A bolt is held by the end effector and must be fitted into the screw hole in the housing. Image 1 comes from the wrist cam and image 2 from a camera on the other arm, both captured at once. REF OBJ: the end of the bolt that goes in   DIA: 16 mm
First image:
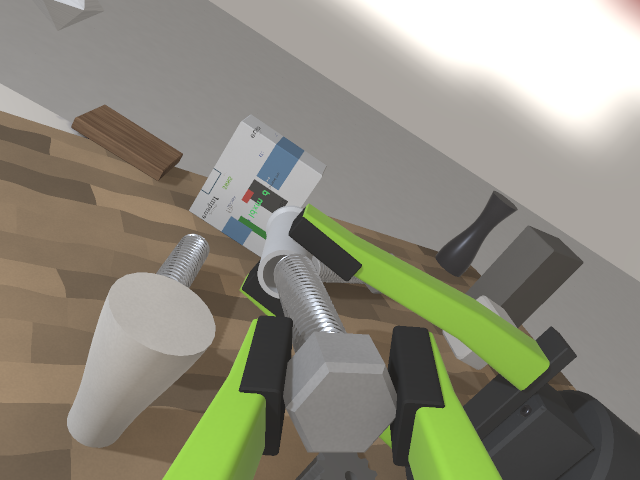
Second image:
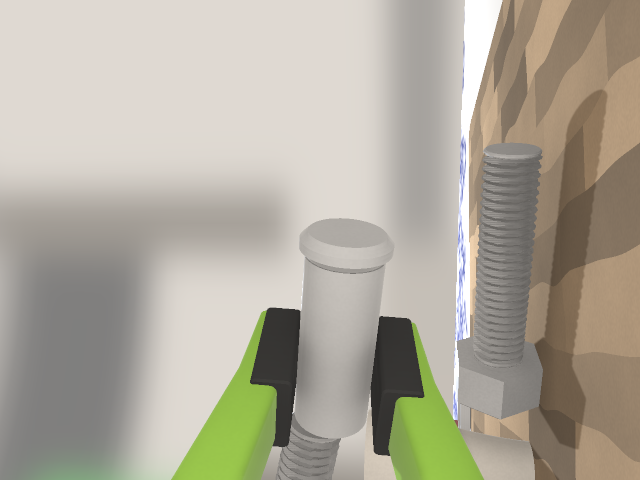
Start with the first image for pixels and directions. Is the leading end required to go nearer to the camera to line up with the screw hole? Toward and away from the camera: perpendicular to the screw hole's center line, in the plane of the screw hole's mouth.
No
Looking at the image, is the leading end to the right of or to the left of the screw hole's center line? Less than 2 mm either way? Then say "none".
Right
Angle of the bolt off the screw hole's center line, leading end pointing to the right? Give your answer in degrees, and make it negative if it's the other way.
-11
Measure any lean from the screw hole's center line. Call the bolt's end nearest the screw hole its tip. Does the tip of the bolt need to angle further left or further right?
Further right
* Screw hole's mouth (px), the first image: (284, 274)
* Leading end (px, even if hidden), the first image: (294, 272)
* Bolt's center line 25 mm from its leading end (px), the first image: (305, 302)
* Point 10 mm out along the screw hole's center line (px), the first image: (282, 286)
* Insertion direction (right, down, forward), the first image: [0.00, -0.34, 0.94]
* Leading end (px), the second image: (315, 423)
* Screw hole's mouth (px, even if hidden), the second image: (330, 412)
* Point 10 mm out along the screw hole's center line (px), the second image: (328, 441)
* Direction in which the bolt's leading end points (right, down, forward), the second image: [0.19, -0.95, -0.23]
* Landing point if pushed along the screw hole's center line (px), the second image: (315, 415)
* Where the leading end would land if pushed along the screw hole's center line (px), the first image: (294, 269)
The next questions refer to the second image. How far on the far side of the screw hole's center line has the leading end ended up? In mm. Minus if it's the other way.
-2
